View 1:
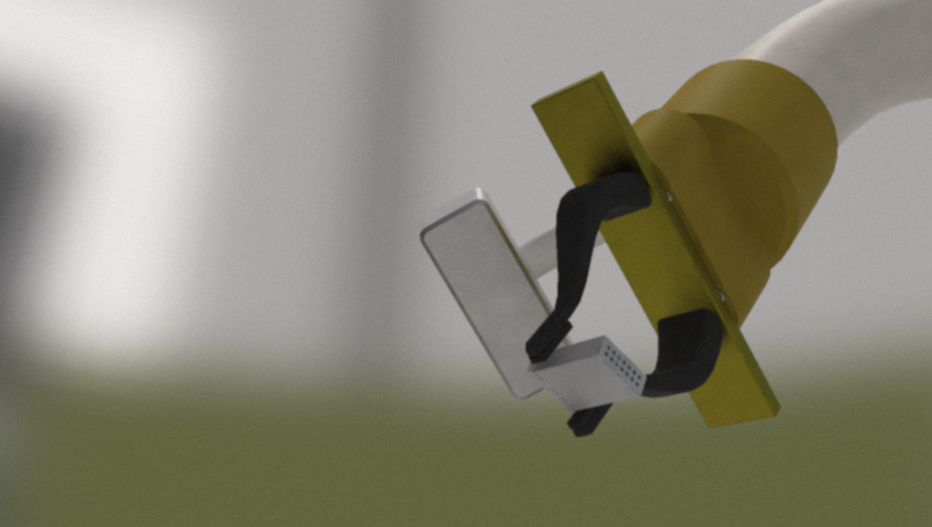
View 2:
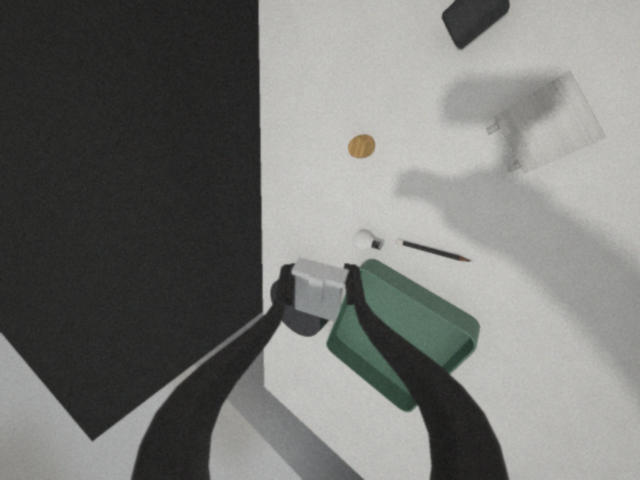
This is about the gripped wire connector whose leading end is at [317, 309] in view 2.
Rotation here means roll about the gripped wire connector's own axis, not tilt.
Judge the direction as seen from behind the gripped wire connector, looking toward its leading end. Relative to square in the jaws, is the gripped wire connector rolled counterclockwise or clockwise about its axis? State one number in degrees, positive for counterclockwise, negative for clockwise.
-18
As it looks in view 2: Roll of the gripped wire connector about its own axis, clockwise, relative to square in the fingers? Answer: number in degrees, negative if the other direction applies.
18
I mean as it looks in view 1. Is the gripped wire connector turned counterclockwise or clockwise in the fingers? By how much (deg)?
counterclockwise, 18 degrees
